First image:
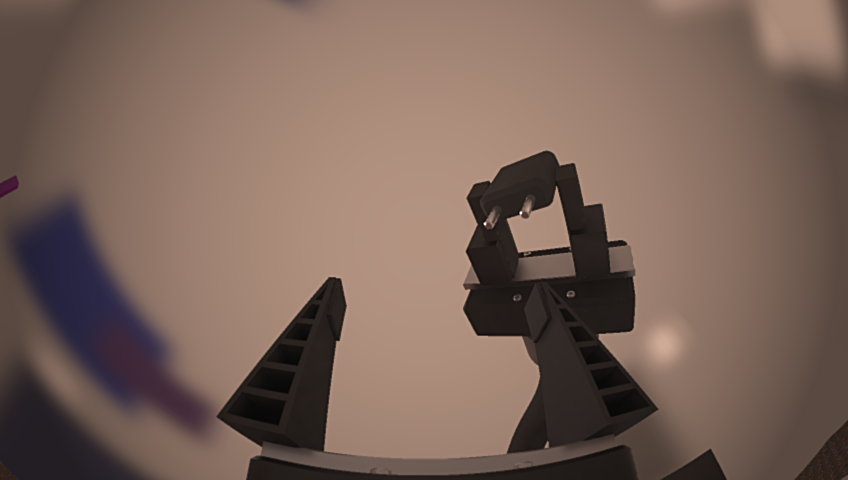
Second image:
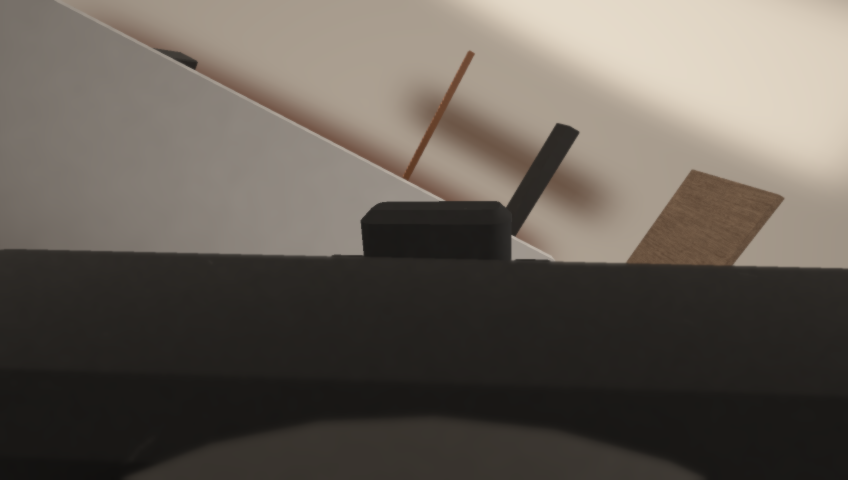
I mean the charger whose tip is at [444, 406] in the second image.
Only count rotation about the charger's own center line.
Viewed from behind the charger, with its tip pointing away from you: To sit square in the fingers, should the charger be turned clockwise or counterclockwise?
counterclockwise

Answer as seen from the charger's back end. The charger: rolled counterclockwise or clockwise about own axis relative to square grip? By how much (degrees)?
clockwise, 9 degrees

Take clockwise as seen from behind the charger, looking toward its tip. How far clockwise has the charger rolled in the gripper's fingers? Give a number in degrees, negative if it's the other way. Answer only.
9
